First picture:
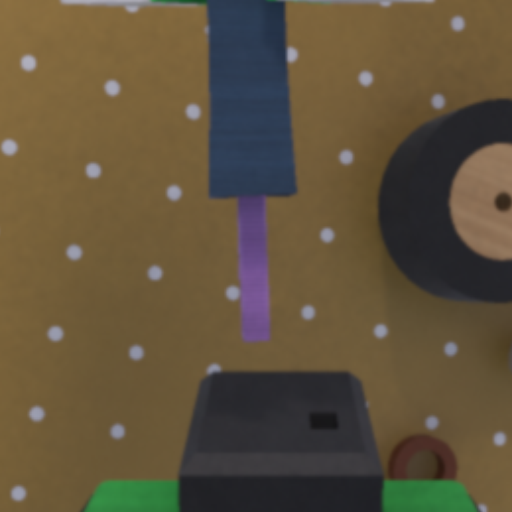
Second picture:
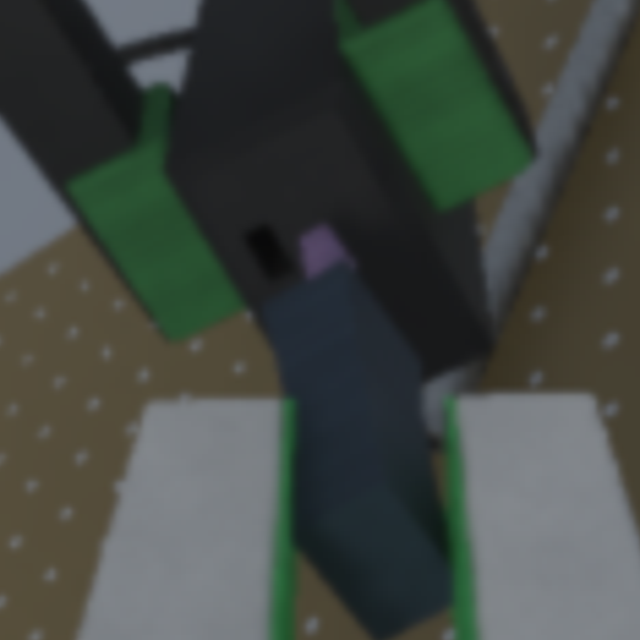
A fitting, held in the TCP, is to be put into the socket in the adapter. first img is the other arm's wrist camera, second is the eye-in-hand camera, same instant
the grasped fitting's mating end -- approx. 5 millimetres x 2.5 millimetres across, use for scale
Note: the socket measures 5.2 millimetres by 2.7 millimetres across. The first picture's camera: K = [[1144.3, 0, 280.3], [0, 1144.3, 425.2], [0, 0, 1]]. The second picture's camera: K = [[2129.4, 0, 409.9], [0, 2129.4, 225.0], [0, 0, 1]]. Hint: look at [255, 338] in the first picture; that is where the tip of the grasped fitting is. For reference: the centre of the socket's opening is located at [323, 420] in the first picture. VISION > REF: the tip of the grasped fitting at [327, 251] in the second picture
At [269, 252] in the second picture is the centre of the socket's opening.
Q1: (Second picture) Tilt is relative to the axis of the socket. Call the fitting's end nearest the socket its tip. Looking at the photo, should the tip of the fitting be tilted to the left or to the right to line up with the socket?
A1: To the right.
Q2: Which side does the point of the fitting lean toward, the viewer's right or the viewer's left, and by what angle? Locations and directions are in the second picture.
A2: The viewer's left, 6°
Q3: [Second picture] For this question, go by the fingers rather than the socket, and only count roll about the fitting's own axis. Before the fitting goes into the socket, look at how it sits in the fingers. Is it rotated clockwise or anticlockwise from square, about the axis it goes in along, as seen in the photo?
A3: It's rotated anticlockwise from square.
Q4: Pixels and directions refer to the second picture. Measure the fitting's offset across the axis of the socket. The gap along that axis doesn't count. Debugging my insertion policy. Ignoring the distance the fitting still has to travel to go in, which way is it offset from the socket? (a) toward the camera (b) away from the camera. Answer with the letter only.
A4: a
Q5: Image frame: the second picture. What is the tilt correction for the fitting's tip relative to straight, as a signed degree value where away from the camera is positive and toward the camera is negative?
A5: +6°
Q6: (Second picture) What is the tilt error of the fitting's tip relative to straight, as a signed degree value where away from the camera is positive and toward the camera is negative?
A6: -6°
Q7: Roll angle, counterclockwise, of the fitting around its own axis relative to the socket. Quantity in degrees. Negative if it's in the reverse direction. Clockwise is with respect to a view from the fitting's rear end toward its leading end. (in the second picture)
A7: 3
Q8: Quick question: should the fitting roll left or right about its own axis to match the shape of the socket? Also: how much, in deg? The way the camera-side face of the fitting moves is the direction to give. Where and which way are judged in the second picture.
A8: 3 degrees right
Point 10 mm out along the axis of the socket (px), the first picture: [325, 318]
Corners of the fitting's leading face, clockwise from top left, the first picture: [241, 336], [267, 335], [270, 340], [243, 341]
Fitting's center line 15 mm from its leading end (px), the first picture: [250, 172]
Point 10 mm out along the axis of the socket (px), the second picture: [264, 301]
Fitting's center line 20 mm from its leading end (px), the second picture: [350, 383]
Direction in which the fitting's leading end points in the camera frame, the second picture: [-0.12, -0.49, 0.86]
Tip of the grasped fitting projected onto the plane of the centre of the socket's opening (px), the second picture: [328, 213]
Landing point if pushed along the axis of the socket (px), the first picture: [256, 423]
